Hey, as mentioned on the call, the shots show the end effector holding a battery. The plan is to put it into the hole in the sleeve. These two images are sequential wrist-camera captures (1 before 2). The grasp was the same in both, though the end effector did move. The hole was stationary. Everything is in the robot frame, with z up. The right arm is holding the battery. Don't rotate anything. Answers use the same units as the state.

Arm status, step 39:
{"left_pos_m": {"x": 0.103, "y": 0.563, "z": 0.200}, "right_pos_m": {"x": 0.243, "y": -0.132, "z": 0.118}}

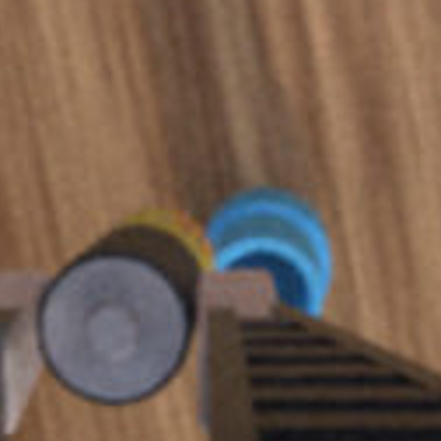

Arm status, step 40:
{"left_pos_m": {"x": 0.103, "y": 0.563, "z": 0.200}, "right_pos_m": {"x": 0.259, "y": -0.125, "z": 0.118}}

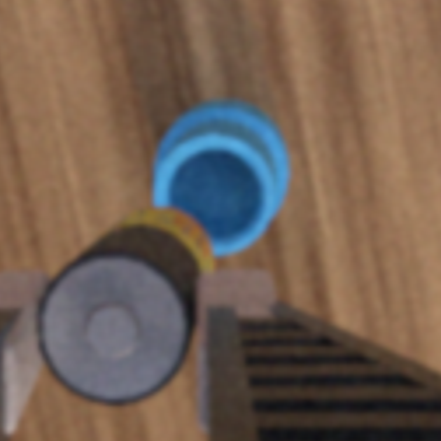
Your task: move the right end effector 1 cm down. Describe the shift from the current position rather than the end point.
{"x": 0.000, "y": 0.000, "z": -0.010}
